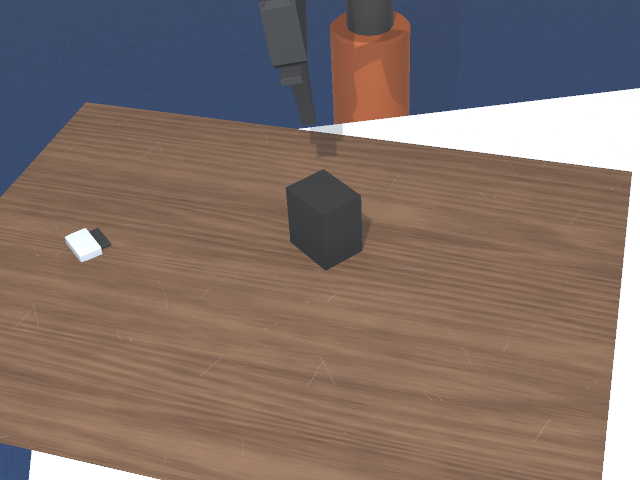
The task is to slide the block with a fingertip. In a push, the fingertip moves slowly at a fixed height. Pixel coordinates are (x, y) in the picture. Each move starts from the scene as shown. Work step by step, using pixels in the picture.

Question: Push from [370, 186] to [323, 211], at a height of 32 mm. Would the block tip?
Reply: Center of mass: [324, 219]
The push is 32 mm up, and the edge of the base is 20 mm past the center of mass.
Tipping takes table friction over about 0.6, and most tables have less.
Answer: No.

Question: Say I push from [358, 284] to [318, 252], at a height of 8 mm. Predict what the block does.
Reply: Center of mass: [324, 219]
Looking along the push, its line passes 15 mm left of the center of mass.
Pushing on the left turns it clockwise.
Answer: It slides, and turns clockwise by about 45° (seen from above).

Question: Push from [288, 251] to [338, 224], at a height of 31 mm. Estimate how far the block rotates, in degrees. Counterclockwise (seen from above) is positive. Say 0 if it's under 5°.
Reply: Center of mass: [324, 219]
Looking along the push, its line passes 16 mm right of the center of mass.
Pushing on the right turns it counterclockwise.
Answer: 39

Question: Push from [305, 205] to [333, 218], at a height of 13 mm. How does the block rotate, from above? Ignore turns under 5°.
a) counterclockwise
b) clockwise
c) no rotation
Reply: Center of mass: [324, 219]
Looking along the push, its line passes 21 mm left of the center of mass.
Pushing on the left turns it clockwise.
Answer: b

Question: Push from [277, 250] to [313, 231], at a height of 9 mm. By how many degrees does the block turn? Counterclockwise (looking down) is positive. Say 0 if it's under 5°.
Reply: Center of mass: [324, 219]
Looking along the push, its line passes 14 mm left of the center of mass.
Pushing on the left turns it clockwise.
Answer: -37

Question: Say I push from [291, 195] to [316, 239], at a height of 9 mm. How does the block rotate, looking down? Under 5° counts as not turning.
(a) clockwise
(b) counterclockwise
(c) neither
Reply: Center of mass: [324, 219]
Looking along the push, its line passes 8 mm right of the center of mass.
Pushing on the right turns it counterclockwise.
Answer: b
